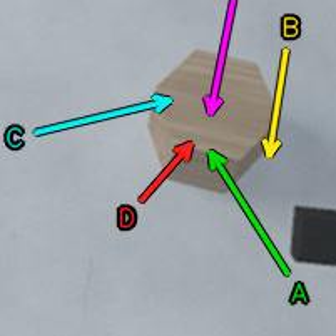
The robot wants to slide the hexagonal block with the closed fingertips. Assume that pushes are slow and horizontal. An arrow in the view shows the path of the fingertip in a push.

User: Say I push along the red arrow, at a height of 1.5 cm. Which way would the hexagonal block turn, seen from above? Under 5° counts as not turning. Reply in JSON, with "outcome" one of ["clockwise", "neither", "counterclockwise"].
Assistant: {"outcome": "neither"}
